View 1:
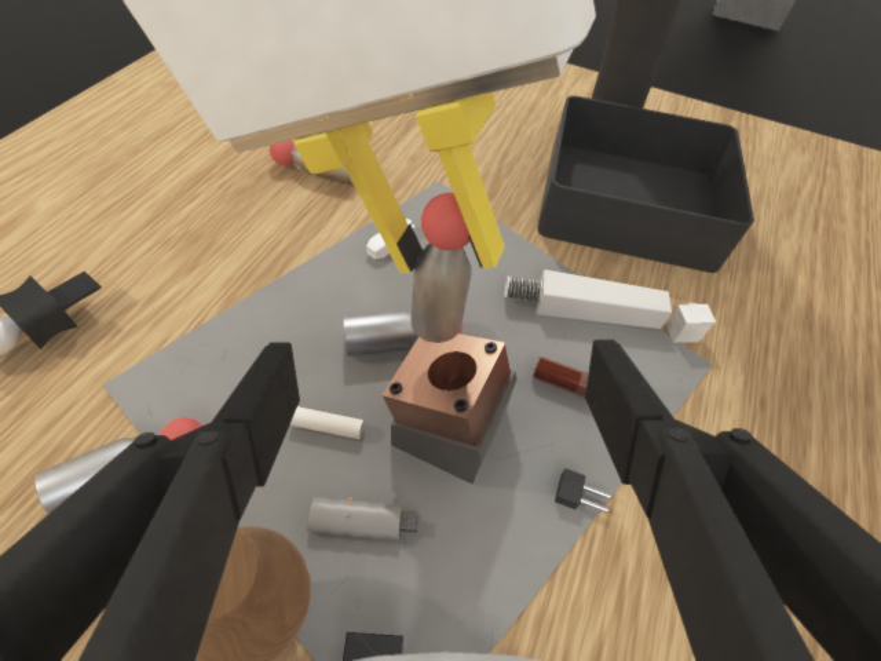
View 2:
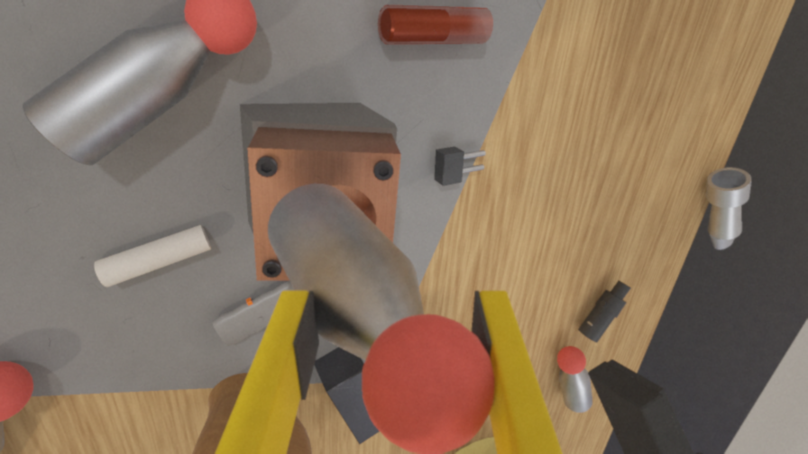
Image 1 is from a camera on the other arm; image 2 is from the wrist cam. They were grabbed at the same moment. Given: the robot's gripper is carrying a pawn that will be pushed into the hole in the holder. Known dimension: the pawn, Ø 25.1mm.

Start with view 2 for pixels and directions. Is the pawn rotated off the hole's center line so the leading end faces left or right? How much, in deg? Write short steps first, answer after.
Leading end at x=312, y=224
50 mm back along its center line: x=390, y=330
If it were straight, that would be at x=304, y=347
The difference has a component of 86.0 px right
At about 5.27 px/mm, that's 86.0 / 5.27 = 16.3 mm
Its tail end leans asin(16.3 / 50) = 19° that way, so its leading end points left
Answer: 19° left
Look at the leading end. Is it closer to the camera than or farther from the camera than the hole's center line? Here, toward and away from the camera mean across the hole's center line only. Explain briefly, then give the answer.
View 2: leading end at x=312, y=224, hole at x=339, y=220
View 1: leading end at x=436, y=322, hole at x=452, y=370
Let g be the gap along the axis, d the offset away from view 2's camera, and s the offset to the right in view 2
s ≈ -8.1 mm
In view 2 it looks 0.9 mm out along the axis: 0.45 g + 0.89 d + 0.05 s = 0.9
In view 1 it looks 24.7 mm out along the axis: 0.66 g - 0.59 d - 0.46 s = 24.7
Solving: g = 22.8 mm, d = -10.1 mm
Answer: closer
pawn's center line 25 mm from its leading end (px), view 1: x=440, y=288
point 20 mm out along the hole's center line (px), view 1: x=443, y=344
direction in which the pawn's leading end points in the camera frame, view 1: [-0.09, 0.61, 0.79]
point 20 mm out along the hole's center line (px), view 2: x=340, y=249
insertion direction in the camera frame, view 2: [-0.15, -0.46, 0.88]
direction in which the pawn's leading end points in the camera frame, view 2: [-0.46, -0.42, 0.78]
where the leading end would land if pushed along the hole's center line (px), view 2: x=314, y=192
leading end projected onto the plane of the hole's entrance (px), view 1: x=445, y=353
